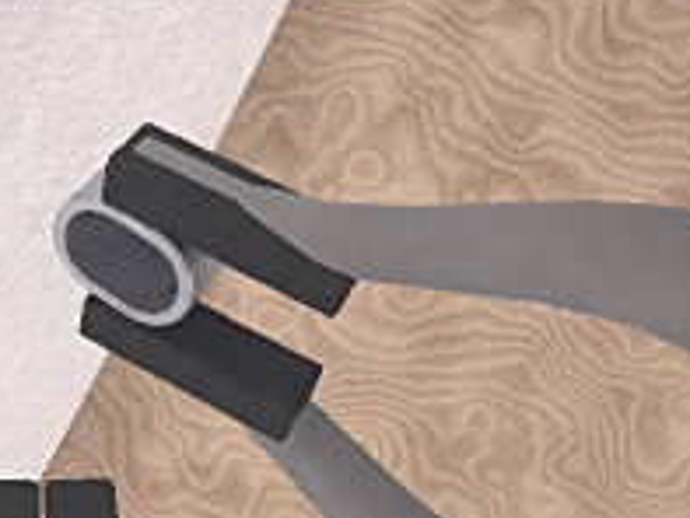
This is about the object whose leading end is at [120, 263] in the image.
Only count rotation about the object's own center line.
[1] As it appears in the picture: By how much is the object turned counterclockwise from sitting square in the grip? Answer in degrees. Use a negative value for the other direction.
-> -7

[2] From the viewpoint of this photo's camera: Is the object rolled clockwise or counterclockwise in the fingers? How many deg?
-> clockwise, 7 deg

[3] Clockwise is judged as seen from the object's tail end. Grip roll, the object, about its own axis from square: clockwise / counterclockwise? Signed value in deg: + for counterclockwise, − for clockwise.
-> 7

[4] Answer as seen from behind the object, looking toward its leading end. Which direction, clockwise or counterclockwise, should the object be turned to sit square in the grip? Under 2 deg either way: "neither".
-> clockwise
